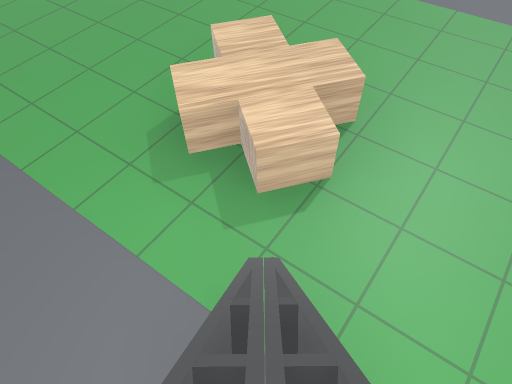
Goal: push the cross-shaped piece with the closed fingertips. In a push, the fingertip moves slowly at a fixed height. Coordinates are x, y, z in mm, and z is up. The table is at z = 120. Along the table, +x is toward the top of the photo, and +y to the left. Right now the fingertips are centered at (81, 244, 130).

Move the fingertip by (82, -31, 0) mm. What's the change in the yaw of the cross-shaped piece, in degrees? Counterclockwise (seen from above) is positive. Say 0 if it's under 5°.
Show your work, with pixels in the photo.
The push goes from (263, 279) to (333, 100).
In the photo, it goes mostly up.
The center of mass is at (265, 93).
The push's line passes right of the center of mass.
Pushing up, right of the center of mass, turns it counterclockwise.
Answer: 36

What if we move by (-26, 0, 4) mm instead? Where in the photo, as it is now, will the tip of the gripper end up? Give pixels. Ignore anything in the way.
(264, 371)

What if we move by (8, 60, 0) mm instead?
(69, 258)
